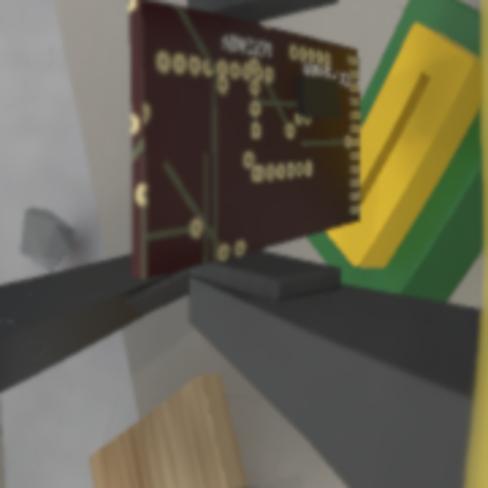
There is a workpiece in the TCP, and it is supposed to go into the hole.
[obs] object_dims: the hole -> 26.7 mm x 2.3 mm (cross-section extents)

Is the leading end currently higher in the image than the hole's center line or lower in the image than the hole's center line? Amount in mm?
1 mm higher

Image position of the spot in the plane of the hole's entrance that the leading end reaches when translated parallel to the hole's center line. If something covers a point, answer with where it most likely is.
(397, 144)

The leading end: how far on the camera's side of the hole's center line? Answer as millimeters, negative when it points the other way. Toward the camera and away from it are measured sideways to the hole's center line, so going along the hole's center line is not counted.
2

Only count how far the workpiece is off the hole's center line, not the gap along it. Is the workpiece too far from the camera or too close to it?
Too close to the camera, by 2 mm.

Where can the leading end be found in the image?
(356, 135)

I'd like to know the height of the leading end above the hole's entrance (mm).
10

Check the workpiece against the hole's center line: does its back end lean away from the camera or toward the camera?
toward

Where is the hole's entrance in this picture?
(389, 146)

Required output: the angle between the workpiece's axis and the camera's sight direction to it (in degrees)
23

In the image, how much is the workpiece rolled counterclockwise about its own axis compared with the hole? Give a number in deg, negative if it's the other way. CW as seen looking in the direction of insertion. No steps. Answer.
33

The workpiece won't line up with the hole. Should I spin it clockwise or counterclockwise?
Spin it 33° clockwise.

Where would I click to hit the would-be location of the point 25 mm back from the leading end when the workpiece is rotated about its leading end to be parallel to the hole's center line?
(226, 105)
